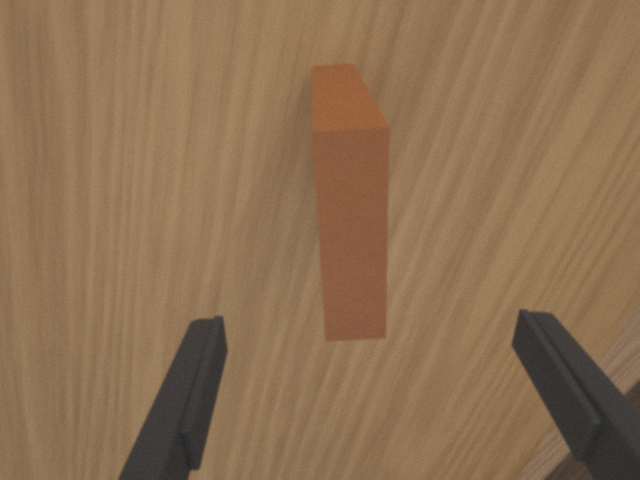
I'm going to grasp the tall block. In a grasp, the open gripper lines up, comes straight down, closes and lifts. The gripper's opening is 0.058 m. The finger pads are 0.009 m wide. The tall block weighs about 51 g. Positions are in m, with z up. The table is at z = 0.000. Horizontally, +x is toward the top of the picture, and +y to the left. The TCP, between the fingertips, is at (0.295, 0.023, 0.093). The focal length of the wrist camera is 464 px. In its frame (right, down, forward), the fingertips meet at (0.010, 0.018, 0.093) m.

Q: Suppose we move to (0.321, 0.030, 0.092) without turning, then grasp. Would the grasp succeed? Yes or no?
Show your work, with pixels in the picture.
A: Open fingertips: (174, 217) and (501, 210)
Their height above the table: 0.092 m
Way in: clear.
Between the pads: nothing. They close 0.007 m short of it.
Answer: No

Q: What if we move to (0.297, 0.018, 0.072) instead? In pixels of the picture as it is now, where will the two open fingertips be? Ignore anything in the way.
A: (260, 268) and (501, 263)

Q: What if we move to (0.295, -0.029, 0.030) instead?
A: (418, 204) and (598, 201)
